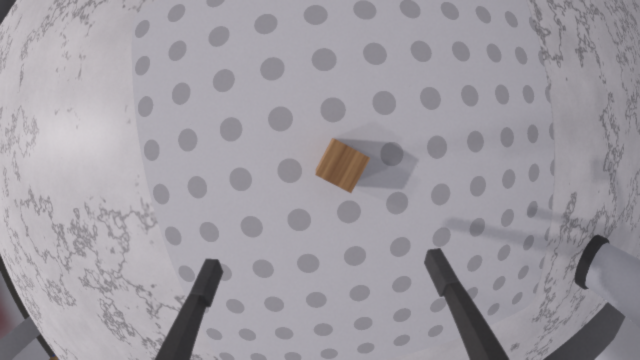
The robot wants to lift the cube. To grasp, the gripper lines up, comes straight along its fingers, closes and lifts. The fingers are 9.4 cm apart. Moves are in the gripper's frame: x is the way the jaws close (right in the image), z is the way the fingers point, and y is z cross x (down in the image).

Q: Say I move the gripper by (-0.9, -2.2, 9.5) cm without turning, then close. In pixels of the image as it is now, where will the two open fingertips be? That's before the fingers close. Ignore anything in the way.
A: (243, 152) and (369, 146)

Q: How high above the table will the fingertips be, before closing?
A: 0.7 cm

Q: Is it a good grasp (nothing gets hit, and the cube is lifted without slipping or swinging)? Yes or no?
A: Yes

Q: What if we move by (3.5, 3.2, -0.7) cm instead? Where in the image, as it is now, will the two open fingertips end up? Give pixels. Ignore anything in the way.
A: (302, 319) and (471, 296)

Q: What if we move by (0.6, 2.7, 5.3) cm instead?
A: (262, 239) and (398, 233)

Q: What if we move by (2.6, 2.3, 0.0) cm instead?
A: (282, 298) and (457, 281)

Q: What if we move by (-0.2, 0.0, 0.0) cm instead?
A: (218, 265) and (421, 256)
